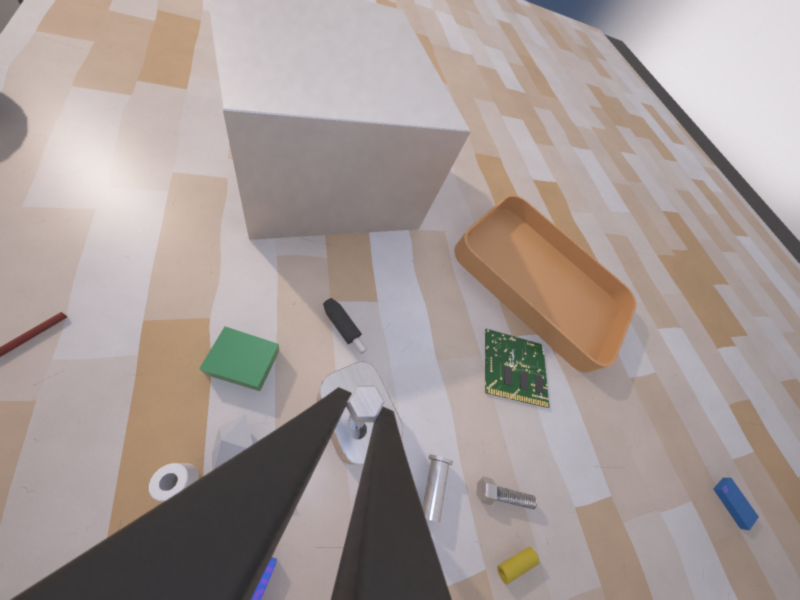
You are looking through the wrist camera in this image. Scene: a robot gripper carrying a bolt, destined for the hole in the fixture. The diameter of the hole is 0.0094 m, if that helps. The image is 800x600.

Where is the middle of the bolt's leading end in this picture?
(355,421)

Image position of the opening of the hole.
(358,429)

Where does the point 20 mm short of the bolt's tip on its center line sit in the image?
(360,411)

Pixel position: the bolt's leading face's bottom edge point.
(355,429)

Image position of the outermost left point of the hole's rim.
(349,429)

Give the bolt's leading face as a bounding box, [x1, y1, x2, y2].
[347, 413, 363, 429]

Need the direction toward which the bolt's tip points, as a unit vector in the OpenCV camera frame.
[-0.23, 0.53, 0.82]

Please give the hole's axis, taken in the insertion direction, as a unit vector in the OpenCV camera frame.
[-0.29, 0.45, 0.84]

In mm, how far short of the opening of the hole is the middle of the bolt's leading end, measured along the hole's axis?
Can't tell exactly from nearly end-on: about 16 to 35 mm. A side view would help.

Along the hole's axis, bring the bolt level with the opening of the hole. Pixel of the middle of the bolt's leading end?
(349,425)

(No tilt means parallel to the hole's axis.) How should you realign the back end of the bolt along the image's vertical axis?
Tilt it down

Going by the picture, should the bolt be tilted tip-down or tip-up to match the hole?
tip-up

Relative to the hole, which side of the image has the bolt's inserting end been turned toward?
Right

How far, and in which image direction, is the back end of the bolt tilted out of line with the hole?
4° to the left

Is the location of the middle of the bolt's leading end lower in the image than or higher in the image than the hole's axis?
higher

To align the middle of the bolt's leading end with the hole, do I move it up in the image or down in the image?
down
